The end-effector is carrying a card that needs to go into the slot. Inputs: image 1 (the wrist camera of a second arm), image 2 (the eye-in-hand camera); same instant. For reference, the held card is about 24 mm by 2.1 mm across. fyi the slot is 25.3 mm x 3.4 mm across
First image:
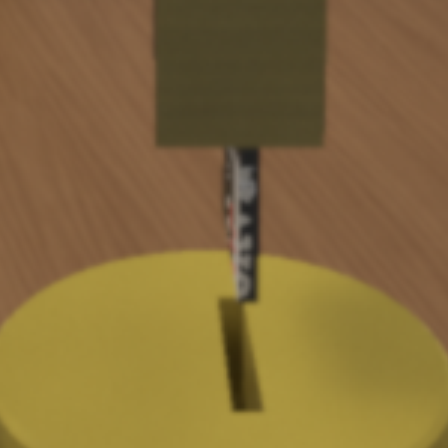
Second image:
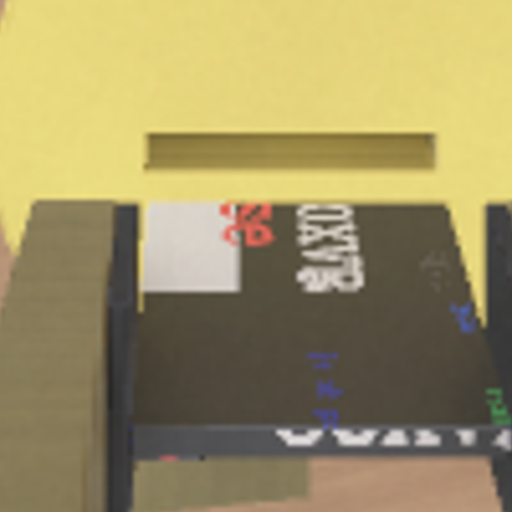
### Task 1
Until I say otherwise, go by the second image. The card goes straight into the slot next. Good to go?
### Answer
Yes. It's lined up and straight, so guide it straight in.
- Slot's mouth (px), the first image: (238, 349)
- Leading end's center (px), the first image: (239, 254)
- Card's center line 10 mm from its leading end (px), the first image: (239, 170)
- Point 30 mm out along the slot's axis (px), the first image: (240, 98)
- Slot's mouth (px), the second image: (291, 152)
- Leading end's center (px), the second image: (297, 213)
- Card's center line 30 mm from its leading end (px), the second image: (319, 426)
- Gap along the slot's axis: 11.5 mm
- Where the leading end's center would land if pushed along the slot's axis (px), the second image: (291, 152)
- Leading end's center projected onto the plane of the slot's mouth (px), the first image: (238, 349)
